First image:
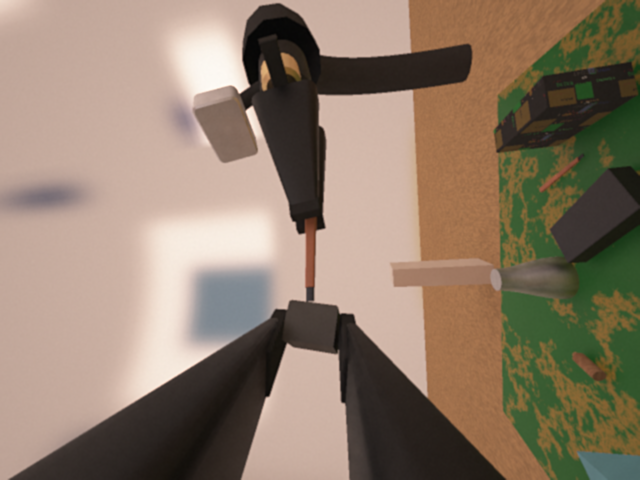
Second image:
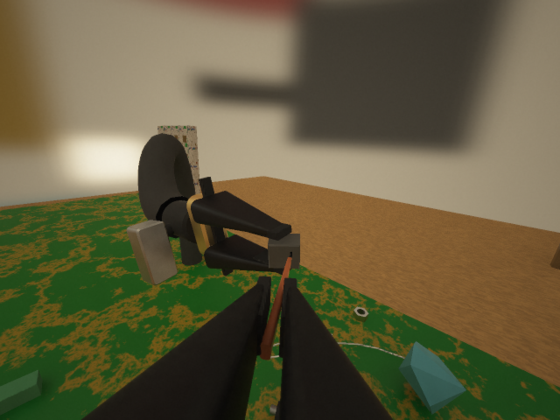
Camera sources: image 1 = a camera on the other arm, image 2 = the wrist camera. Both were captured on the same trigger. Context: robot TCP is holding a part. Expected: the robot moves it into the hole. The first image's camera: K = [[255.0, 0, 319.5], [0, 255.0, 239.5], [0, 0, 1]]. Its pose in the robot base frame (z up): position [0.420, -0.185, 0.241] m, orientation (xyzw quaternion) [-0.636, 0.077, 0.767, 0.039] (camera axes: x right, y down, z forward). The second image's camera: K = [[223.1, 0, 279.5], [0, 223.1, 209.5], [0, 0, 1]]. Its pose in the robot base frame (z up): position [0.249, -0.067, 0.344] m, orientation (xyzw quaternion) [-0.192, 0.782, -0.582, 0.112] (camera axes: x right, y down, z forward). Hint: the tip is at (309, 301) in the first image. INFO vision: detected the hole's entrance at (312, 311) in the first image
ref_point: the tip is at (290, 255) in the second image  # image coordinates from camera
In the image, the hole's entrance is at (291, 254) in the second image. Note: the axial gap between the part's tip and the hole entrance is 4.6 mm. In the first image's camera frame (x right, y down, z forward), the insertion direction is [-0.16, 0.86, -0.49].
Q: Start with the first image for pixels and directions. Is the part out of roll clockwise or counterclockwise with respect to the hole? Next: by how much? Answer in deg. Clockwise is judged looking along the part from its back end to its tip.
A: Unclear from this view: somewhere between 11° clockwise and 28° counterclockwise. A closer look or another angle would help.
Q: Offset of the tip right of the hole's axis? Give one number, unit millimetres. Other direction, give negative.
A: -2.3
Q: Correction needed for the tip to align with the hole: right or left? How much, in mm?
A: 2.3 mm right
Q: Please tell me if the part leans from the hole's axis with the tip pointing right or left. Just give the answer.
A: Right
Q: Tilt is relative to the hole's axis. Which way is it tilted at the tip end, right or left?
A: right
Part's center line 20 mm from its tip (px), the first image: (310, 262)
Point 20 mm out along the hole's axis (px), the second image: (290, 273)
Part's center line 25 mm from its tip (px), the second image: (285, 275)
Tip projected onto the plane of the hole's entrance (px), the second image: (290, 251)
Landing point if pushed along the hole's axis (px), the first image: (308, 310)
